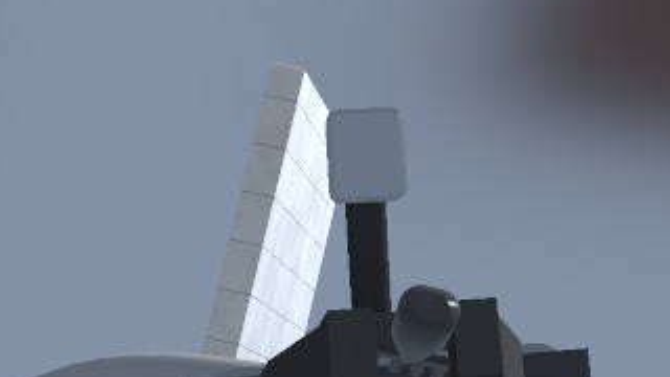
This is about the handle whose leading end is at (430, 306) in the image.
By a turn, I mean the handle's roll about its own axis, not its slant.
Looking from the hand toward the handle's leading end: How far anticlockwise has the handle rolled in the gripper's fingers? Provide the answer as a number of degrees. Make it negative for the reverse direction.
+17
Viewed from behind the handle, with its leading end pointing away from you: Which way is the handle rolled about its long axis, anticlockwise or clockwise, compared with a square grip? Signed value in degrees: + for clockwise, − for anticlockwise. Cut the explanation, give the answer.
-17
